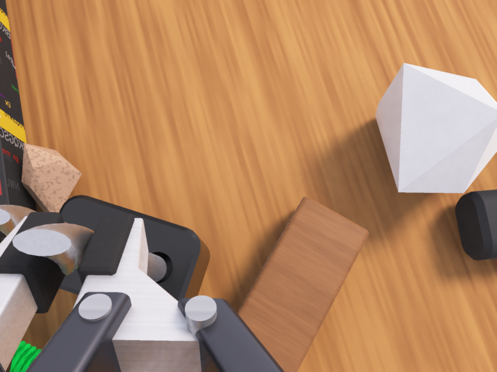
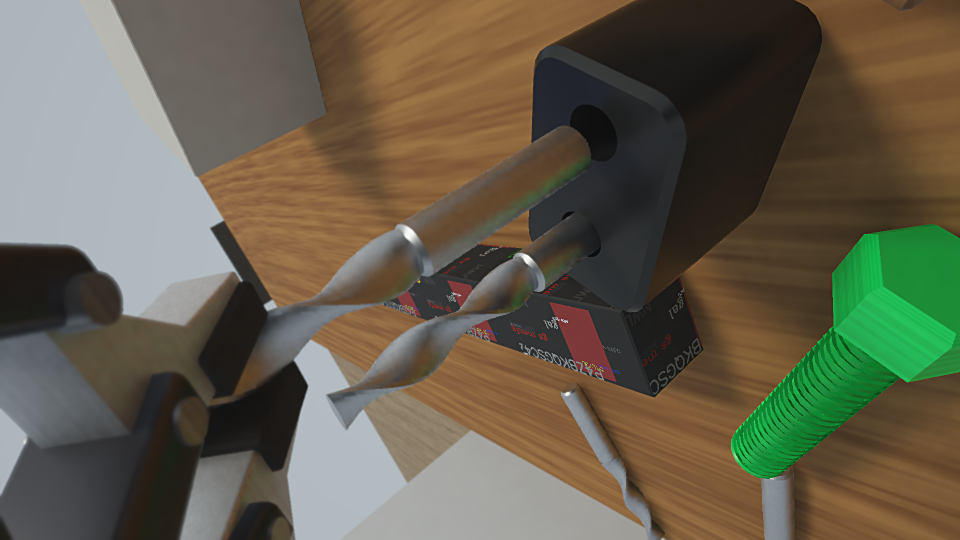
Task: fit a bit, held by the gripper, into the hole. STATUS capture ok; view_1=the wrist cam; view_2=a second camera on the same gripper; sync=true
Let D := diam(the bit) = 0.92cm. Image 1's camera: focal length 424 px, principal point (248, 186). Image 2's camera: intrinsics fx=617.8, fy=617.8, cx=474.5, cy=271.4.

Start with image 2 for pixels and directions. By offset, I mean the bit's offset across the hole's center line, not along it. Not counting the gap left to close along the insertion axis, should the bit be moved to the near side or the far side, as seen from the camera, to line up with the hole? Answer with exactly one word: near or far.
far
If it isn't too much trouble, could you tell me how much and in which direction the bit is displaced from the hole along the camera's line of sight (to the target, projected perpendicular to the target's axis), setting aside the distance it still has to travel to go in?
0.6 mm toward the camera
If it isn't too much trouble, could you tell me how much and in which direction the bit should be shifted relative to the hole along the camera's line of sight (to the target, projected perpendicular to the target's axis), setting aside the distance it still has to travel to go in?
0.6 mm away from the camera
